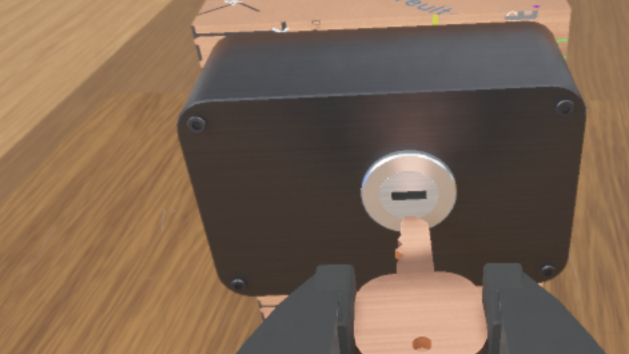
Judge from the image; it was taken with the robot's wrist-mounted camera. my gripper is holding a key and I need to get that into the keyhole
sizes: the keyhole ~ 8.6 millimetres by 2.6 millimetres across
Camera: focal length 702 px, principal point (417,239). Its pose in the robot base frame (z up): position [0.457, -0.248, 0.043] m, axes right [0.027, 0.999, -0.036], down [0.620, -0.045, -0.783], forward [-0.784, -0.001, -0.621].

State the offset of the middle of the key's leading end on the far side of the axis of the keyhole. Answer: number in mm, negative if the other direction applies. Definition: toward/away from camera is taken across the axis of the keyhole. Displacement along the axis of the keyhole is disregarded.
4
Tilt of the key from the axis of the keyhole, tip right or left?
Left
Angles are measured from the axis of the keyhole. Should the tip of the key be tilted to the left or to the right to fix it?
The tip should be tilted to the right.
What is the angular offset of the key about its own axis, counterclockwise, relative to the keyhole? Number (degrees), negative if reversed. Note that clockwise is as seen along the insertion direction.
-1
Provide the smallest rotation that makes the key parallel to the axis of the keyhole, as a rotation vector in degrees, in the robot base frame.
[0, 0, -2]
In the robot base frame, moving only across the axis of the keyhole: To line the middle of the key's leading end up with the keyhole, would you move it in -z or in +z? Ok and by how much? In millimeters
4 mm +z
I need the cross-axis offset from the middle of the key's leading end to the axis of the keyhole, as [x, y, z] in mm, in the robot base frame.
[0.0, 0.1, 4.1]
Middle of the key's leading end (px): (409,220)
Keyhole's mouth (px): (409,195)
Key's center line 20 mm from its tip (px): (415,274)
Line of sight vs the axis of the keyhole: 35°
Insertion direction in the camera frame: [-0.03, -0.62, 0.78]
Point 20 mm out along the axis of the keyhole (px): (410,247)
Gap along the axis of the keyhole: 4 mm
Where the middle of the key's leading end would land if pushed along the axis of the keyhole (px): (409,209)
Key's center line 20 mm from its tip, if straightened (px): (411,274)
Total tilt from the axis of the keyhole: 2°
